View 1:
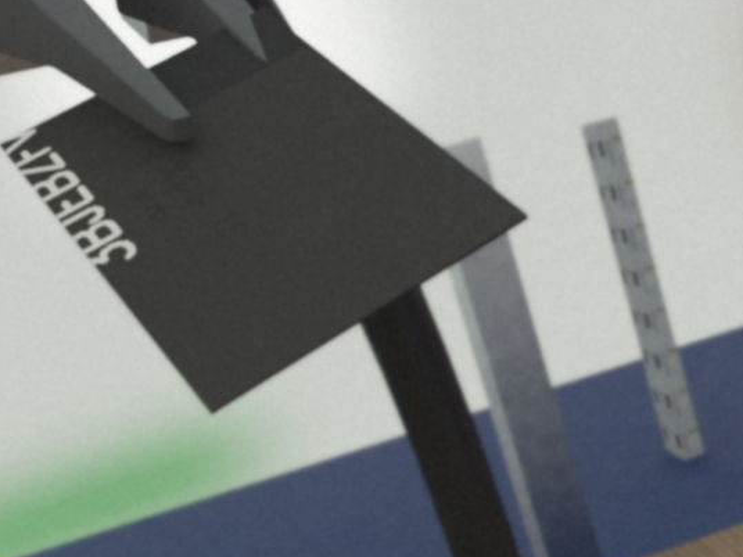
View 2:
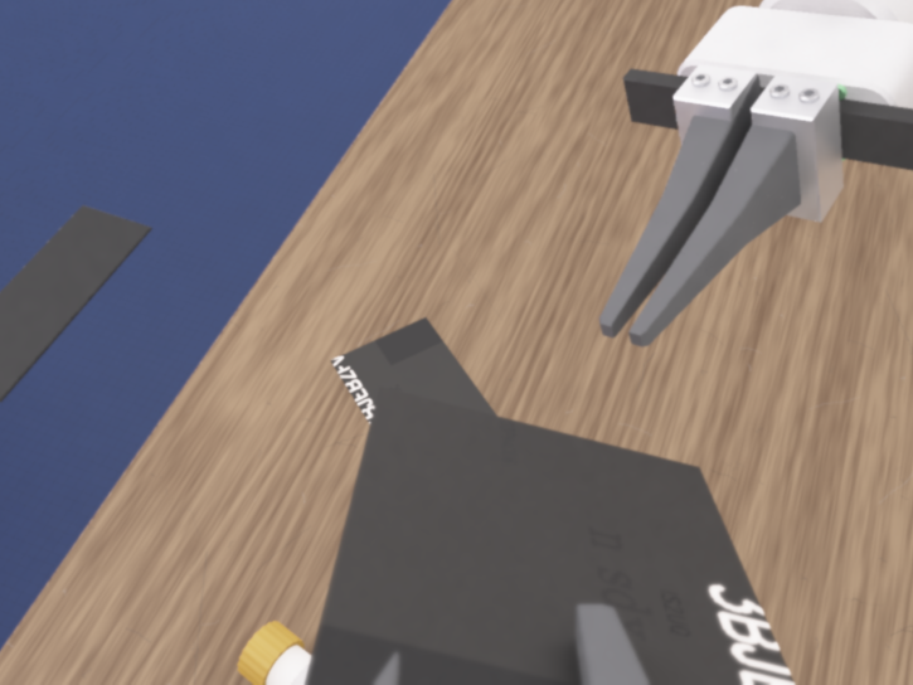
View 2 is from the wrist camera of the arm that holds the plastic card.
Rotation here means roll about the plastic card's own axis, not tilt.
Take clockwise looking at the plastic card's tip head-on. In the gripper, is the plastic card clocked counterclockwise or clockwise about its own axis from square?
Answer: counterclockwise
